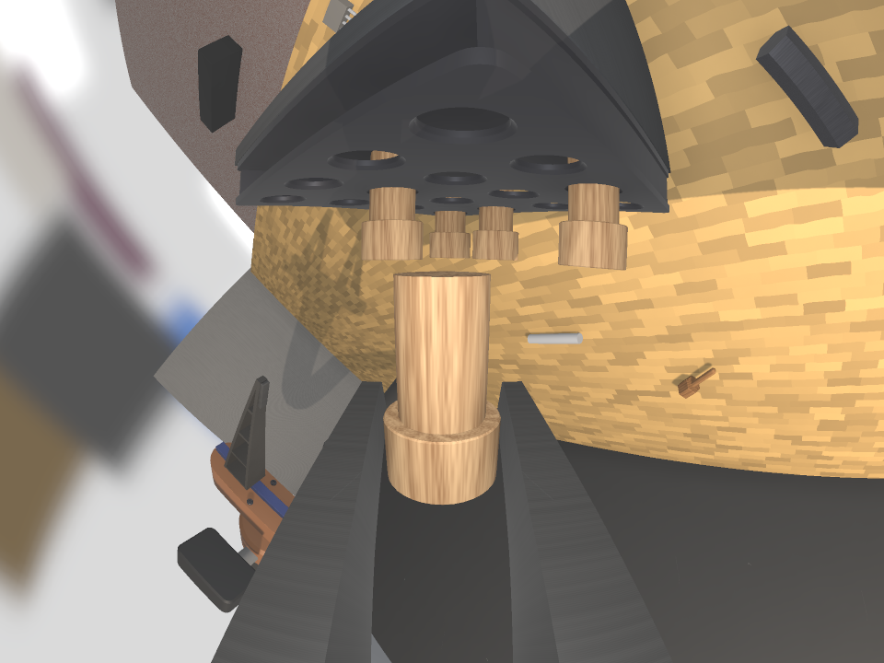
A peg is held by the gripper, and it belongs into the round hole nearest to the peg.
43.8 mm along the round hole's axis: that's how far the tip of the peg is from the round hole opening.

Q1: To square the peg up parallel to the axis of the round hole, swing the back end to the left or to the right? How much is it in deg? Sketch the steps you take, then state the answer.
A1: Tip at (441, 273)
50 mm back along its center line: (441, 430)
If it were straight, that would be at (440, 431)
The difference has a component of 1.9 px to the right
At about 3.09 px/mm, that's 1.9 / 3.09 = 0.6 mm
Its back end leans asin(0.6 / 50) = 1° that way, so its tip points to the left
Answer: Left, 1°
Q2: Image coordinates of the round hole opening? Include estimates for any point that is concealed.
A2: (463, 128)
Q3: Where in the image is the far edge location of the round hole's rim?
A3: (461, 142)
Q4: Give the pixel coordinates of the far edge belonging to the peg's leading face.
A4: (443, 271)
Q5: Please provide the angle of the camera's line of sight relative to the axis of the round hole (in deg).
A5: 69°
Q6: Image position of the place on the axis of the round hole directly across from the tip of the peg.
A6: (461, 273)
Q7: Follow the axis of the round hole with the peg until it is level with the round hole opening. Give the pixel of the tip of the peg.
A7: (443, 127)
